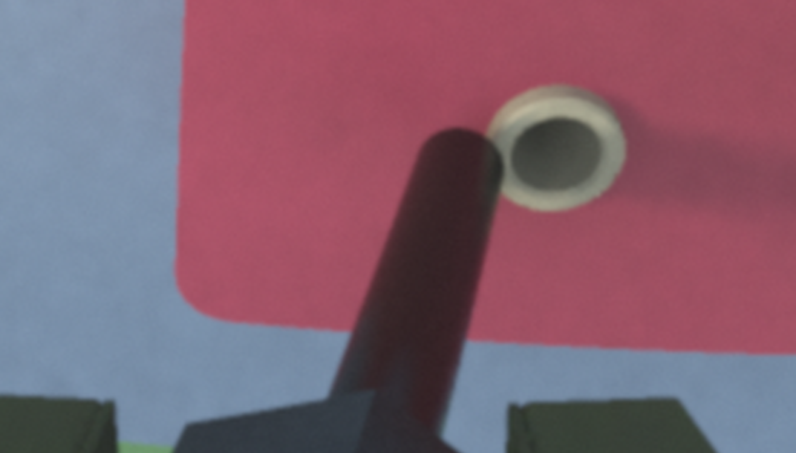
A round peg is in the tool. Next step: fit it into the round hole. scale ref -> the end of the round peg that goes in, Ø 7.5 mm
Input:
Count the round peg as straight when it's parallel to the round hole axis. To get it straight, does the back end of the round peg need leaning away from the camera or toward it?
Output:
Away from the camera
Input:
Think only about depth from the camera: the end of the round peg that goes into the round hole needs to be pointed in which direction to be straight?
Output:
Toward the camera
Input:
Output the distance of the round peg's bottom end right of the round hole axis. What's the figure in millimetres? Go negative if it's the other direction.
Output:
-8.2
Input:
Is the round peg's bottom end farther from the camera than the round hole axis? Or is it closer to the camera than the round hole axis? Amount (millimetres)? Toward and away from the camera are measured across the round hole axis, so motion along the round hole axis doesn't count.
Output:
3.8 mm closer
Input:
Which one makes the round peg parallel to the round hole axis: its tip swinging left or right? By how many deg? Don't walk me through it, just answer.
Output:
10.0 deg left
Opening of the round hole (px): (556, 158)
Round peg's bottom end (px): (460, 168)
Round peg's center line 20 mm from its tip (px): (420, 301)
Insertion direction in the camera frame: [0.00, -0.50, 0.86]
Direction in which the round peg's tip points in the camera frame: [0.20, -0.36, 0.91]
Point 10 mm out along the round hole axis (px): (572, 231)
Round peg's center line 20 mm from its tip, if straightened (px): (477, 336)
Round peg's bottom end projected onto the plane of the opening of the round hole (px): (457, 139)
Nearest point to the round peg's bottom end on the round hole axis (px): (562, 187)
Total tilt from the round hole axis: 14.5 deg
